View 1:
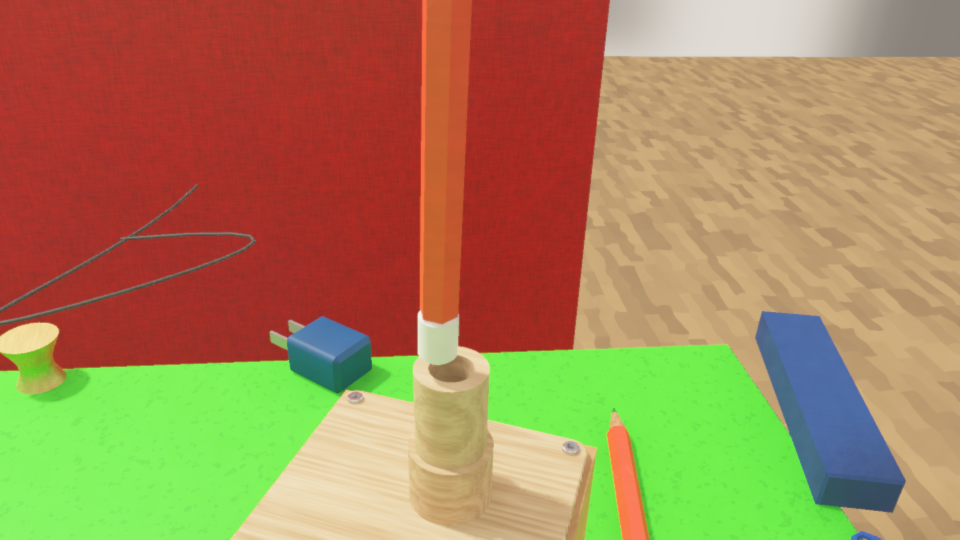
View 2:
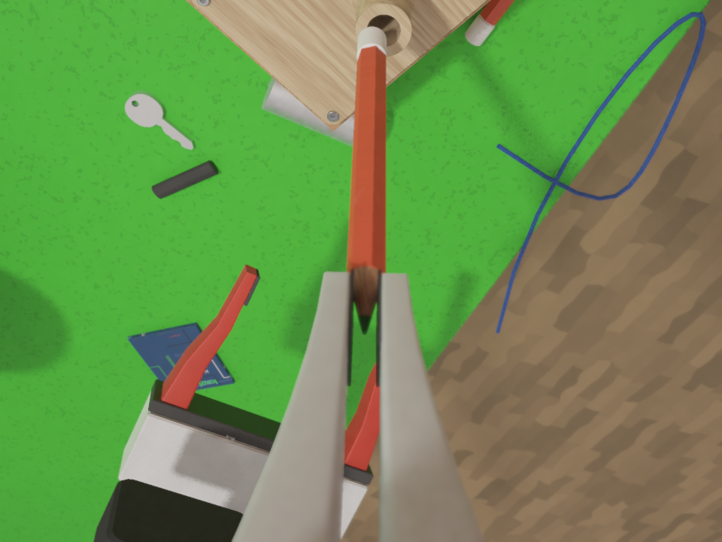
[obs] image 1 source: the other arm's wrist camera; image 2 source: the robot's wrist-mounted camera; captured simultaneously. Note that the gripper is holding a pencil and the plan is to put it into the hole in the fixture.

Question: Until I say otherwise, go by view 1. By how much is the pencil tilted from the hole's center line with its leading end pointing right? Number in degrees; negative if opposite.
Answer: -1
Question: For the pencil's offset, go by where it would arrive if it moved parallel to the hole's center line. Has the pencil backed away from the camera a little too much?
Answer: No
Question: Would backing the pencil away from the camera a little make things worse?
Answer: No
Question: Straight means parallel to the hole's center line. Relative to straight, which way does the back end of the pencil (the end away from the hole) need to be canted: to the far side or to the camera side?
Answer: Far side
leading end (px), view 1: (437, 354)
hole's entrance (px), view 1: (451, 368)
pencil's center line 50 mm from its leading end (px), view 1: (442, 178)
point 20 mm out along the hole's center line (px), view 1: (451, 303)
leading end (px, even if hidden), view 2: (372, 38)
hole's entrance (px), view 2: (383, 31)
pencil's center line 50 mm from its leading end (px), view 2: (369, 120)
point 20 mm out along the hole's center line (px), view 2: (383, 57)
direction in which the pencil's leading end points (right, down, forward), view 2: [0.02, -0.72, 0.69]
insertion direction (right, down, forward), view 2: [0.02, -0.68, 0.73]
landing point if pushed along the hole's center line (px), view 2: (372, 31)
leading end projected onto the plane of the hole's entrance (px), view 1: (437, 372)
